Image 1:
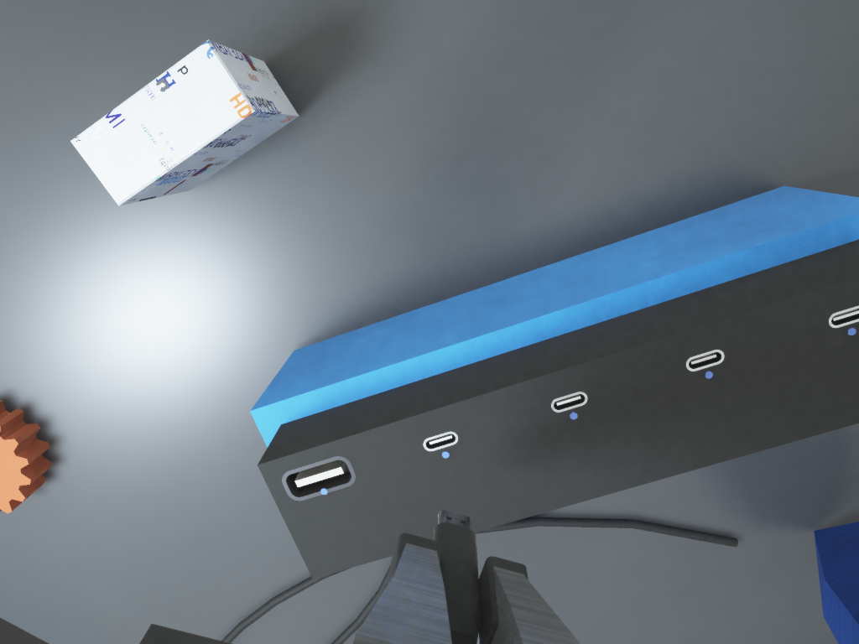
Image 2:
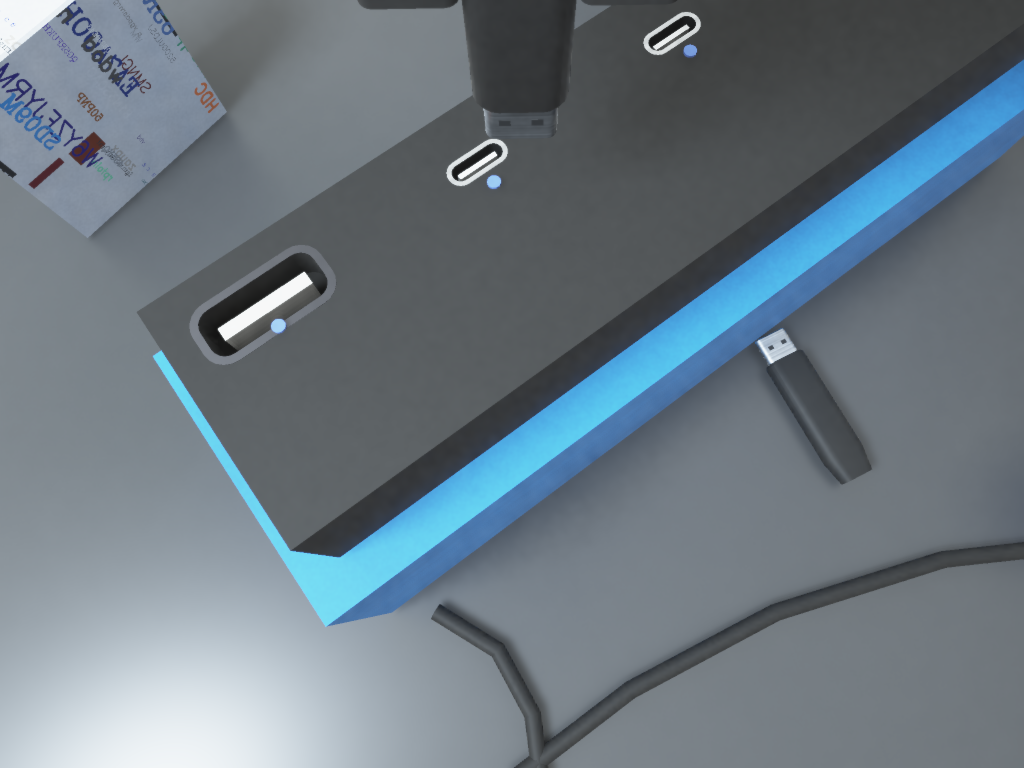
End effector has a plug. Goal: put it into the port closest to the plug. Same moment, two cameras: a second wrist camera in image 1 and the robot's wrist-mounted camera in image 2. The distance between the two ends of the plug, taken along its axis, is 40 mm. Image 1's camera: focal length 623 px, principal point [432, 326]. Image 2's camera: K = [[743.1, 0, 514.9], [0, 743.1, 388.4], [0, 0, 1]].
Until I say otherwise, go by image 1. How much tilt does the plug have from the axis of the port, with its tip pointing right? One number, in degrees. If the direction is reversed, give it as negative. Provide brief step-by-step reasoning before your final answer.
Tip at [454, 516]
30 mm back along its center line: [455, 602]
If it were straight, that would be at [455, 602]
The difference has a component of 0.0 px left
At about 4.89 px/mm, that's 0.0 / 4.89 = 0.0 mm
Its back end leans asin(0.0 / 30) = 0° that way
=> 0

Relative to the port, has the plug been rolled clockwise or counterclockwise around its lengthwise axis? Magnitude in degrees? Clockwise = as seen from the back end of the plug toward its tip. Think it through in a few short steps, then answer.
Across its tip, its midline runs from [438, 512] to [470, 520]
Matched to the port, that would run from [439, 521] to [470, 512]
So it's rolled about 36° clockwise
=> Clockwise, 36 degrees

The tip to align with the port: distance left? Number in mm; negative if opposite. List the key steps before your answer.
Tip at [454, 516], port at [440, 441]
Gap along the axis ≈ 20.6 mm
Pushed straight in, it lands at [454, 473]
Its miss has a component of 13.8 px right
Scale that way ≈ 3.57 px/mm
Offset = 13.8 / 3.57 = 3.9 mm
=> 3.9

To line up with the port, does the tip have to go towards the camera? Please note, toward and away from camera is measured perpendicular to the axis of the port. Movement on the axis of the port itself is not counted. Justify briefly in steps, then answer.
Image 1: tip at [454, 516], port at [440, 441]
Image 2: tip at [521, 130], port at [477, 162]
Let g be the gap along the axis, d the offset away from image 1's camera, and s the offset to the right in image 1
s ≈ 3.9 mm
In image 1 it looks 18.4 mm out along the axis: 0.46 g + 0.89 d - 0.02 s = 18.4
In image 2 it looks 3.0 mm out along the axis: 0.53 g - 0.84 d + 0.14 s = 3.0
Solving: g = 20.6 mm, d = 10.1 mm
=> Yes
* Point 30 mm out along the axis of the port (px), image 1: [438, 502]
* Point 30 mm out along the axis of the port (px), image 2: [458, 9]
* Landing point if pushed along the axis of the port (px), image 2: [522, 215]
